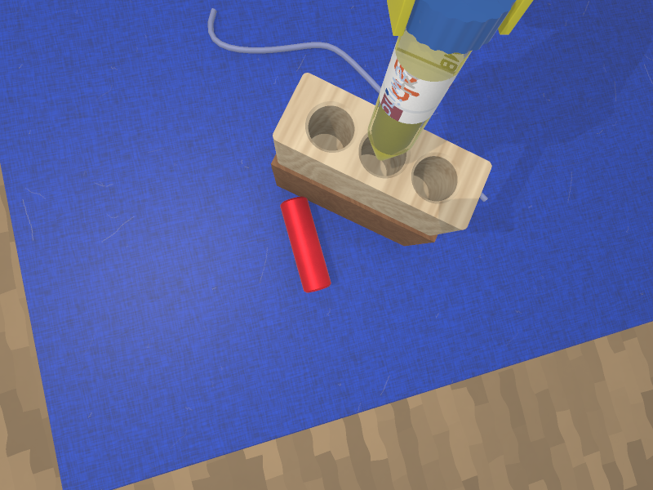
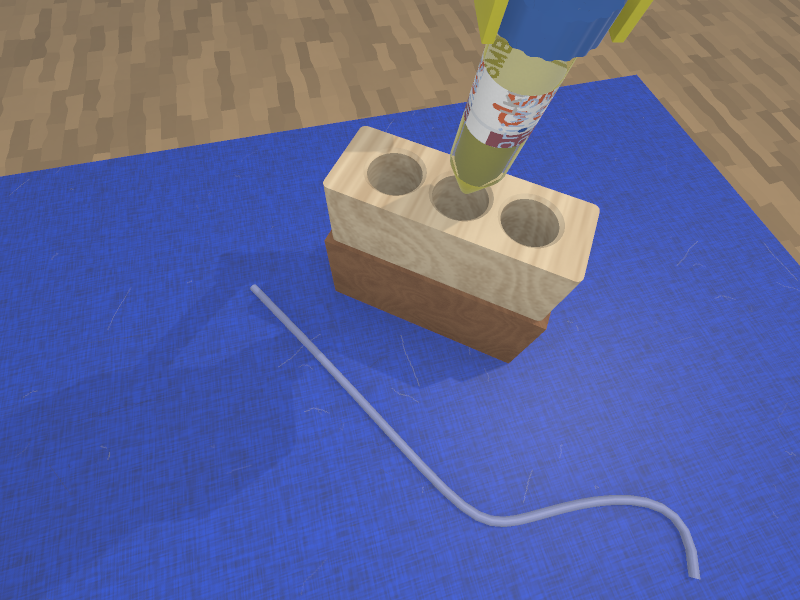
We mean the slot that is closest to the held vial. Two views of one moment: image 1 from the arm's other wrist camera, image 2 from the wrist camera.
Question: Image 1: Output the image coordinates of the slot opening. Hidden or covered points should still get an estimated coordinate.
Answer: (384, 152)

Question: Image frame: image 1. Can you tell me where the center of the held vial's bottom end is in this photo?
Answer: (381, 155)

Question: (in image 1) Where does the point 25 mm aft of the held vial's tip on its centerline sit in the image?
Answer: (391, 133)

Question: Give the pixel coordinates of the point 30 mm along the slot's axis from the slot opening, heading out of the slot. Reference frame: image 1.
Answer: (399, 133)

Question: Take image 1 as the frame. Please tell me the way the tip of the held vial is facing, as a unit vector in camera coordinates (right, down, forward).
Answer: [-0.06, 0.28, 0.96]

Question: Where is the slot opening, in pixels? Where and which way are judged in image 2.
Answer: (461, 194)

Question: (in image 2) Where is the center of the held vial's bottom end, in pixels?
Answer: (466, 188)

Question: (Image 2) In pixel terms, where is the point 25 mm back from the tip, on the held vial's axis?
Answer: (479, 160)

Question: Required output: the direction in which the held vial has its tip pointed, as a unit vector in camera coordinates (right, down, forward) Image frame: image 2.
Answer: [-0.06, 0.28, 0.96]

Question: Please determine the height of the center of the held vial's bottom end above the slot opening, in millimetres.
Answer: 1.7 mm

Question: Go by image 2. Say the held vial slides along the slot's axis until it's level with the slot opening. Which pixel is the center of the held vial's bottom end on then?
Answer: (465, 190)

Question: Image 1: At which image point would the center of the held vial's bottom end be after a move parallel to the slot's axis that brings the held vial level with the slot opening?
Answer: (380, 156)

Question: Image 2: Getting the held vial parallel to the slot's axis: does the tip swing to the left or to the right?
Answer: Right

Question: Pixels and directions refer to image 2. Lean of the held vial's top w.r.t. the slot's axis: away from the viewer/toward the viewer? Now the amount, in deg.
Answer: Toward, 10°

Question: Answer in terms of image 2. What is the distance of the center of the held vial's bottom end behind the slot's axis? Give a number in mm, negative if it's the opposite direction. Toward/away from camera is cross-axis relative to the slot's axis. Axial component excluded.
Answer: +3.6

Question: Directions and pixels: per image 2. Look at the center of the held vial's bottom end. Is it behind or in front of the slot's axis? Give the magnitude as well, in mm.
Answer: Behind, 3.6 mm
